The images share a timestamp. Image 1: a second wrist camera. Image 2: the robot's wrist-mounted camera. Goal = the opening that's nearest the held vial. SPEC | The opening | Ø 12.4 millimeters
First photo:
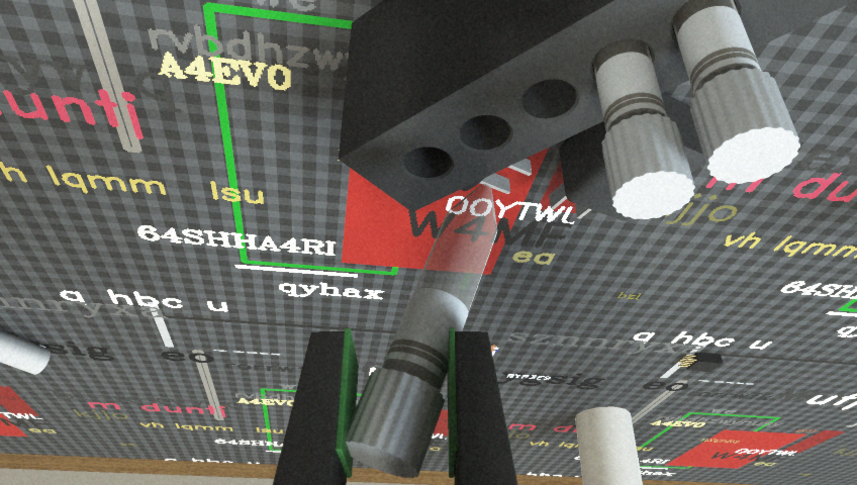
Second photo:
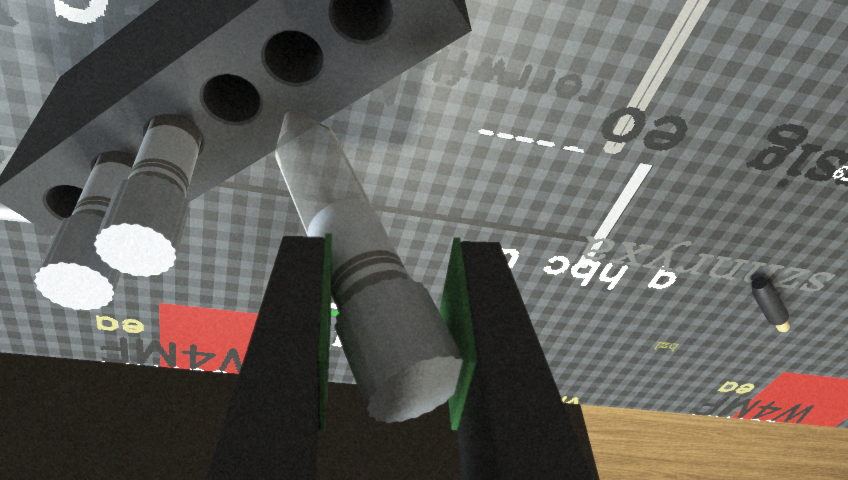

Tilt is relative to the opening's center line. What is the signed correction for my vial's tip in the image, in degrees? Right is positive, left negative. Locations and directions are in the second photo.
19°
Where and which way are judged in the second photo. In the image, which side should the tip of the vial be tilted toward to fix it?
Right
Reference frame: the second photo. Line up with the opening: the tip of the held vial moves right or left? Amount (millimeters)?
Left, 1.2 mm
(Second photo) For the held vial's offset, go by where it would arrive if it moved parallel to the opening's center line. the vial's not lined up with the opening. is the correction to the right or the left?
to the left
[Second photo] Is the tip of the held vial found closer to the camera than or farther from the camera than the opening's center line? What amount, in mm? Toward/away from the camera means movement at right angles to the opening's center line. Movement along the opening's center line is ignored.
Farther, 1.8 mm
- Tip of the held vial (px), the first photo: [485, 188]
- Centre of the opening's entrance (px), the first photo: [485, 134]
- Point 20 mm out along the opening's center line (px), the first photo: [489, 200]
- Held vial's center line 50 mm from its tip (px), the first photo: [408, 385]
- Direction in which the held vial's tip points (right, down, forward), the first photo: [0.33, -0.78, 0.53]
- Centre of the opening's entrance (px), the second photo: [293, 58]
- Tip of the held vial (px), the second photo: [291, 116]
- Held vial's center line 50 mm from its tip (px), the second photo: [381, 309]
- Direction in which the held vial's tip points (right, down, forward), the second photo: [-0.39, -0.69, 0.61]
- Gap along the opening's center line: 18.1 mm
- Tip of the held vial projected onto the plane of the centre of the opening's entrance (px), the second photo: [298, 67]
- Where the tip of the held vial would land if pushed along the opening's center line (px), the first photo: [481, 129]
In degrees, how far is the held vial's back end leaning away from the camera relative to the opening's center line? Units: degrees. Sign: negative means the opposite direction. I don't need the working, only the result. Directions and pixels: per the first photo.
-3
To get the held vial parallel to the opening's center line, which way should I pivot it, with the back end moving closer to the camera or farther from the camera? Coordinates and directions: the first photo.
Farther
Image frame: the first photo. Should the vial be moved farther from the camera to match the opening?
Yes
